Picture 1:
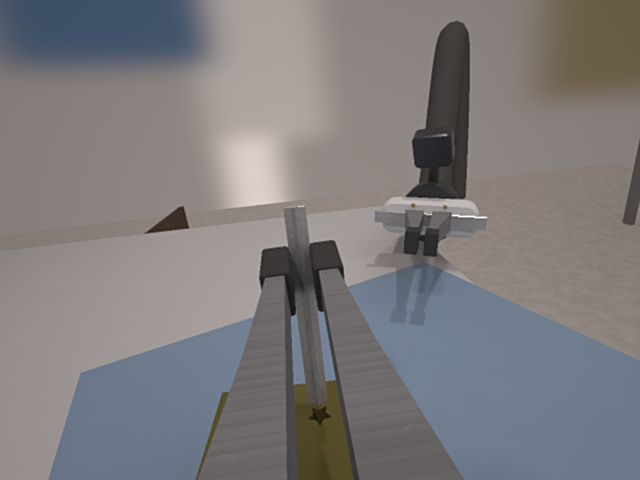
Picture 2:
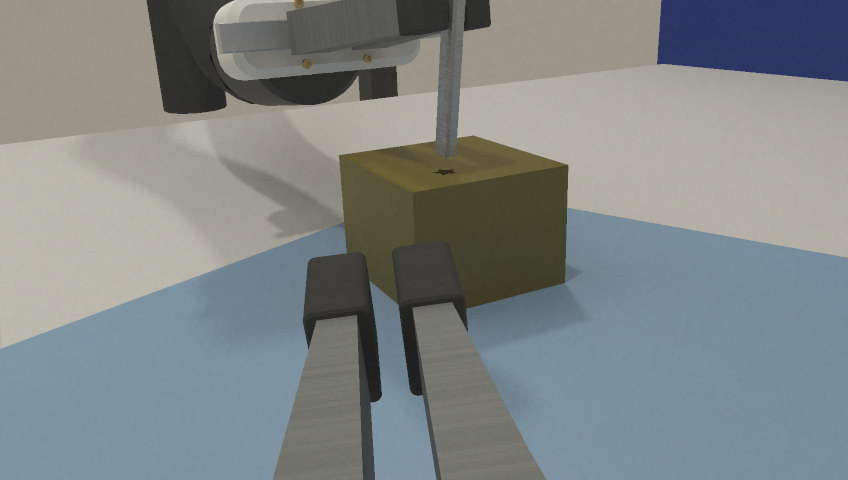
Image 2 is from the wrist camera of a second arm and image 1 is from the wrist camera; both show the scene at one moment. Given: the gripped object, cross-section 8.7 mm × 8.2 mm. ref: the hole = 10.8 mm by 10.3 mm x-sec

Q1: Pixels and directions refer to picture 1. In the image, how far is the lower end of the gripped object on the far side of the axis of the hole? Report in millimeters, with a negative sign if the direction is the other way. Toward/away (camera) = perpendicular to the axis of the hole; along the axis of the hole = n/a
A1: 0.9

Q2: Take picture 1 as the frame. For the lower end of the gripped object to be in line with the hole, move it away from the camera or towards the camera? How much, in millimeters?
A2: towards, 0.9 mm

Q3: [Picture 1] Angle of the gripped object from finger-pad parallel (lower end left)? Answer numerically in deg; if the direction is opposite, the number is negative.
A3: 1

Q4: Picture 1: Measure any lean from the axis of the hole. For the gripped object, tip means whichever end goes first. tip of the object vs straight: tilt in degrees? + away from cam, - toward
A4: -9°

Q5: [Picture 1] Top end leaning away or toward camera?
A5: away

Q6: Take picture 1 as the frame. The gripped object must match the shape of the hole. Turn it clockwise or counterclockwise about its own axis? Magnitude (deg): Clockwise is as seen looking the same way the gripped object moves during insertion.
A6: clockwise, 3 degrees

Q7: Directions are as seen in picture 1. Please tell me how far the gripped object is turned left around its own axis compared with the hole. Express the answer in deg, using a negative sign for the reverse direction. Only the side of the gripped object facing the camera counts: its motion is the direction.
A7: -3
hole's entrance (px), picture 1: (319, 414)
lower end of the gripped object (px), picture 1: (317, 400)
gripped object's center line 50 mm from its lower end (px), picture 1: (304, 292)
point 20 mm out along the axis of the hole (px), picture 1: (314, 378)
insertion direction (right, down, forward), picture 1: [0.10, 0.94, 0.33]
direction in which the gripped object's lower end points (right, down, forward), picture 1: [0.11, 0.98, 0.18]
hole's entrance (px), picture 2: (445, 171)
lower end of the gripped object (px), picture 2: (445, 155)
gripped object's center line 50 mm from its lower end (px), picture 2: (452, 31)
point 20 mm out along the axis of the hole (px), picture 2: (443, 124)
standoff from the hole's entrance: 7.2 mm
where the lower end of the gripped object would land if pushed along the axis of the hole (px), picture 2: (446, 172)
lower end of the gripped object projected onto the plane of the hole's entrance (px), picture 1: (319, 413)

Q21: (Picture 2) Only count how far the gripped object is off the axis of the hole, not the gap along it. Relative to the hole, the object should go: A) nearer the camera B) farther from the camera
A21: B

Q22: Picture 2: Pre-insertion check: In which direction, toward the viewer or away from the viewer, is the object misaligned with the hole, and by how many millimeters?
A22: Toward the viewer, 0.8 mm
